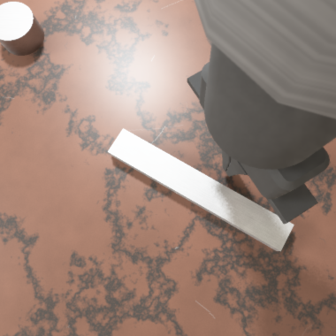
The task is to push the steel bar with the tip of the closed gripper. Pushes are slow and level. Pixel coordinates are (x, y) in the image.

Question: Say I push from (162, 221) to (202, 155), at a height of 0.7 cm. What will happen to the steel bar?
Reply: It slides, and turns clockwise by about 30° (seen from above).
